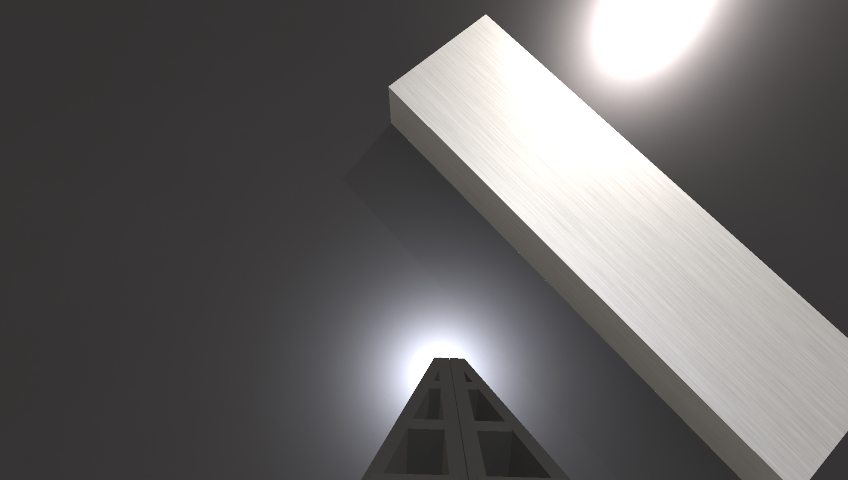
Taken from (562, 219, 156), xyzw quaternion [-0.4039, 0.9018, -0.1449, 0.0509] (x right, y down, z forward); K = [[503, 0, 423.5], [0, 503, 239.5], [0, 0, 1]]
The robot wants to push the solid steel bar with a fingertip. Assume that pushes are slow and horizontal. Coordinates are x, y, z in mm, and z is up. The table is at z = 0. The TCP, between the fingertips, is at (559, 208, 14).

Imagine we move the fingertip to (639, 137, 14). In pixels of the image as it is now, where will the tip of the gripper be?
(442, 49)

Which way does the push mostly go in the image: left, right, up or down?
up

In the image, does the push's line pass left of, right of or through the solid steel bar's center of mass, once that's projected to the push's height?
Left of it

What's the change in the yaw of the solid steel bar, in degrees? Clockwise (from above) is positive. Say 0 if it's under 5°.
16
